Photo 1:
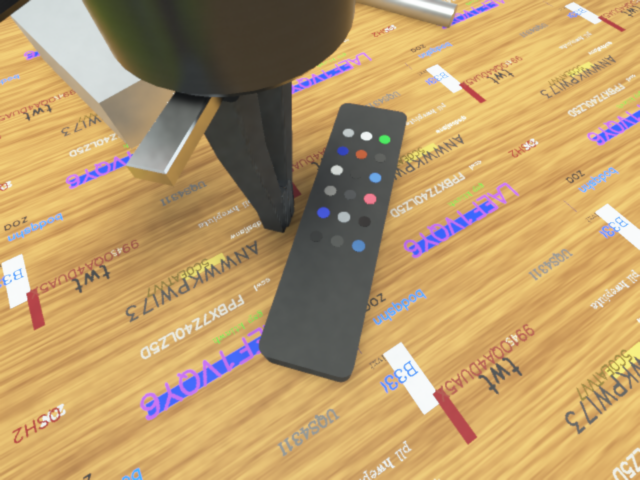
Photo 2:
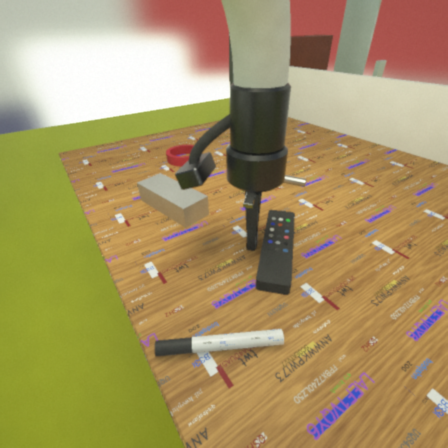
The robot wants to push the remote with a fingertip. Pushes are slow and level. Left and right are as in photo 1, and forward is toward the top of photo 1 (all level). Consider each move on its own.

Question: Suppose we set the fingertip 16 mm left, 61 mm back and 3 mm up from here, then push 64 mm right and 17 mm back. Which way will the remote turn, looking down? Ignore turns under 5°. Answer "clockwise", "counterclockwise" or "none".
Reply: counterclockwise

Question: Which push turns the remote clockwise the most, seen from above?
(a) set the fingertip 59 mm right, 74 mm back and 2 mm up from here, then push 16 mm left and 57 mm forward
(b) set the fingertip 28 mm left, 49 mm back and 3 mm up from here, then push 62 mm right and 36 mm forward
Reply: (a)

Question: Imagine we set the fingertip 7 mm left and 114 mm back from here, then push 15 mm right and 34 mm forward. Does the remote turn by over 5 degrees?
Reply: No

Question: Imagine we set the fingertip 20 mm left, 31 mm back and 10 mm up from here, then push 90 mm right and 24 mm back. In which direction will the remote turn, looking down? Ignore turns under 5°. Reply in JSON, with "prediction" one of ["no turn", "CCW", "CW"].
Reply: {"prediction": "CCW"}

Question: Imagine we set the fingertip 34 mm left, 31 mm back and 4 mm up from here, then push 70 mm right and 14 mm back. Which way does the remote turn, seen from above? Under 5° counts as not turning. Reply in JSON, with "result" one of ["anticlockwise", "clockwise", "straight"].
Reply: {"result": "anticlockwise"}

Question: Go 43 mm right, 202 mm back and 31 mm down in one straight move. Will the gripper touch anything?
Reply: Yes
